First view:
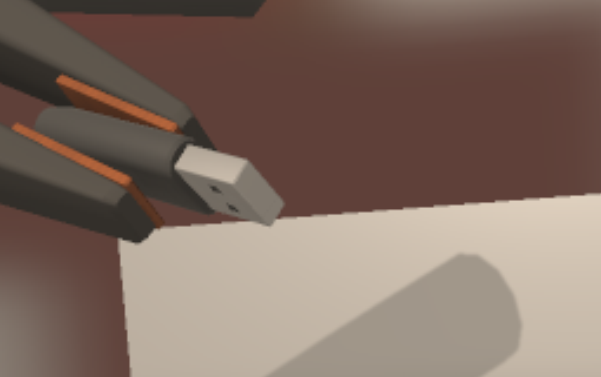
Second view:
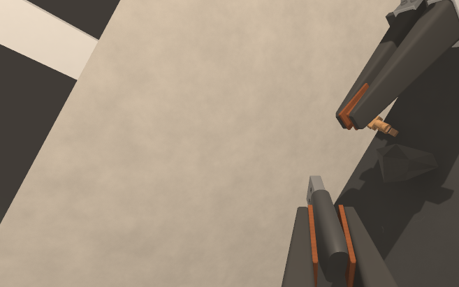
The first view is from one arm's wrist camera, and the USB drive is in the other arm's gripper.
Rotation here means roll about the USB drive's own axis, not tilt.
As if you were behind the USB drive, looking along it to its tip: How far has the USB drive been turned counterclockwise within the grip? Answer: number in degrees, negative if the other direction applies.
-6

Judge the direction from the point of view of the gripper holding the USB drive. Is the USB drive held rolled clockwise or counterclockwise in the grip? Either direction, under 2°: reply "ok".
Clockwise
